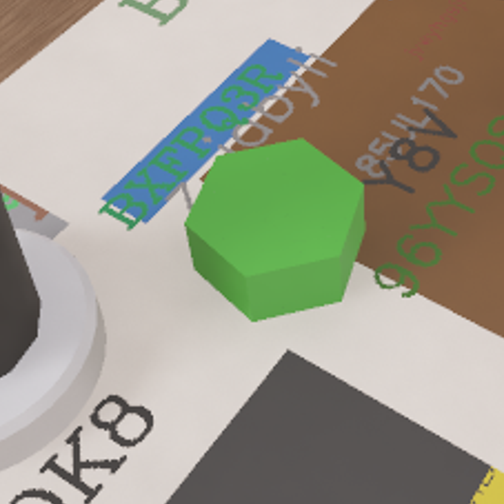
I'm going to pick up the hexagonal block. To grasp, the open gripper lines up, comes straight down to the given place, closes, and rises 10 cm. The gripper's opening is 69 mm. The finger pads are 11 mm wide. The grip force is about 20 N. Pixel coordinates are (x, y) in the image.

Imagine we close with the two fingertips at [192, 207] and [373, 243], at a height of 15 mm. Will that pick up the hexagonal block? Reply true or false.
true
